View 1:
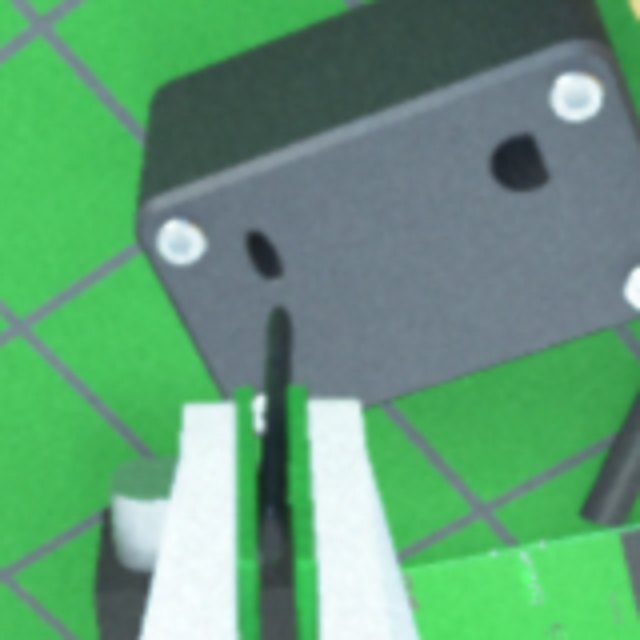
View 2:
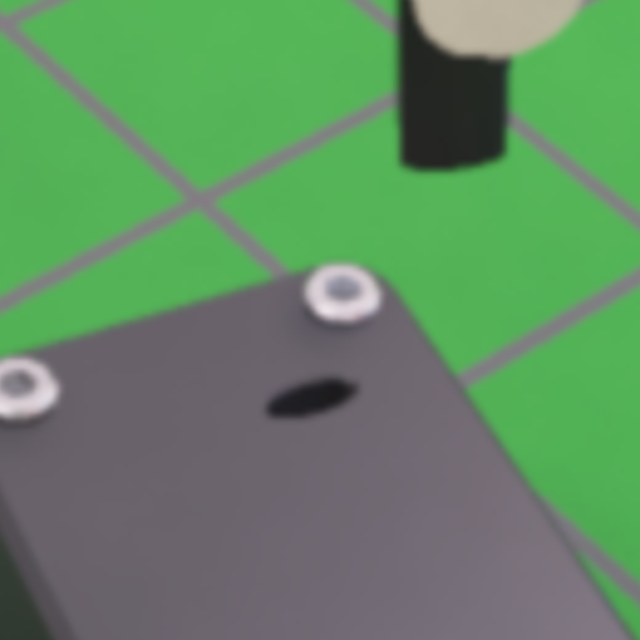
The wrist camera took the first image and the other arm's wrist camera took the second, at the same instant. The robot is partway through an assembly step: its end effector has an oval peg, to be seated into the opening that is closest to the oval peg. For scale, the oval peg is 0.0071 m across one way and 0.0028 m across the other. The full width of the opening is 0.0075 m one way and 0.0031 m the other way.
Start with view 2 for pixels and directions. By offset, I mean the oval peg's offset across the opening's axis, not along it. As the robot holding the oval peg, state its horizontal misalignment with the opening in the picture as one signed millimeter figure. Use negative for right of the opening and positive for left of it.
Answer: -7 mm

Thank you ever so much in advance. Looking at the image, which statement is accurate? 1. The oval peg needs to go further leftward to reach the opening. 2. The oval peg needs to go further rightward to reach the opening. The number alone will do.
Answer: 1

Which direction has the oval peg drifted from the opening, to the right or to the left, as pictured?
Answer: It has drifted to the right.

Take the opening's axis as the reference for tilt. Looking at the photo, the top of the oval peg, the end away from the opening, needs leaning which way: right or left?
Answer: right

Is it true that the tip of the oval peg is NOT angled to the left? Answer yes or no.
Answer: yes

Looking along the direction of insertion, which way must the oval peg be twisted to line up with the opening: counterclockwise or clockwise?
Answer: counterclockwise

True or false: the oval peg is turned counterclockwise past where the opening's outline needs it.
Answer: False

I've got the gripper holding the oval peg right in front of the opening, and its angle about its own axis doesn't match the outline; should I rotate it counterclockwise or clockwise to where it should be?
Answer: Rotate it 22° counterclockwise.
